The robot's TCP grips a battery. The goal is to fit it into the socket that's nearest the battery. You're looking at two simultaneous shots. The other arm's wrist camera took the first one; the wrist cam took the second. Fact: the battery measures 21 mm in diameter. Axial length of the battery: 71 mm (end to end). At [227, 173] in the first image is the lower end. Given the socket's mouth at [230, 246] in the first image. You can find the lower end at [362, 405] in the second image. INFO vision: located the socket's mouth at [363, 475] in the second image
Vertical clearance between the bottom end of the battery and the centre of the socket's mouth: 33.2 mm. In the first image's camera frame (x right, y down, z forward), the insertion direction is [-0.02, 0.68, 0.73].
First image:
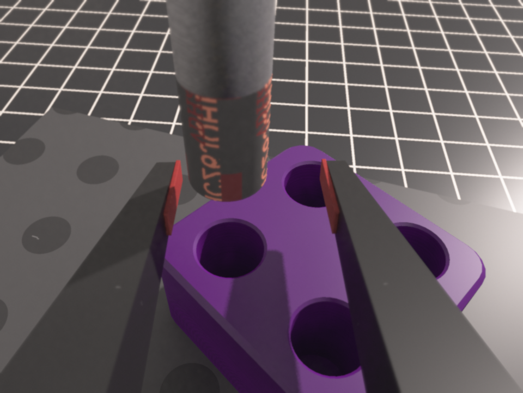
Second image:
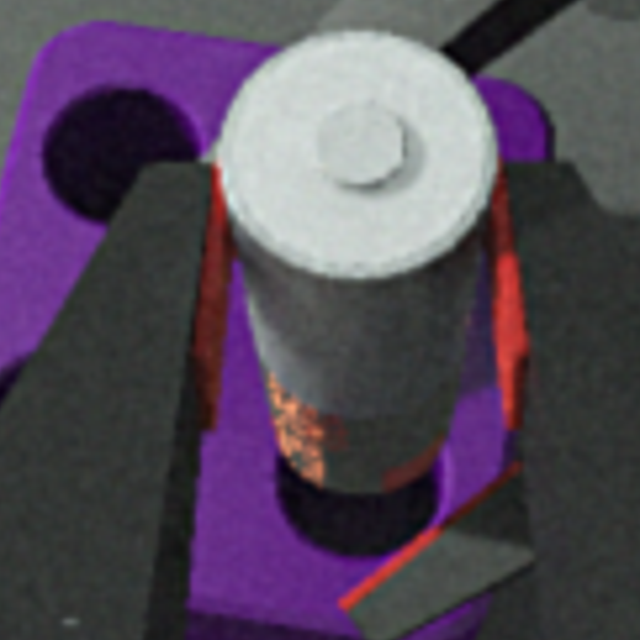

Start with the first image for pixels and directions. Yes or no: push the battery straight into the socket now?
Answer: Yes. It's lined up and straight, so push it straight in.
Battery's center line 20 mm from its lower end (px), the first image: [225, 113]
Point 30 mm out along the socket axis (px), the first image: [227, 182]
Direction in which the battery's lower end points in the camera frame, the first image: [-0.02, 0.68, 0.73]
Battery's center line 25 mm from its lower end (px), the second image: [361, 337]
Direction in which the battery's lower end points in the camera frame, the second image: [0.00, 0.35, 0.94]
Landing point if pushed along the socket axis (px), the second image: [363, 475]
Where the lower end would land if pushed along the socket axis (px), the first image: [230, 246]
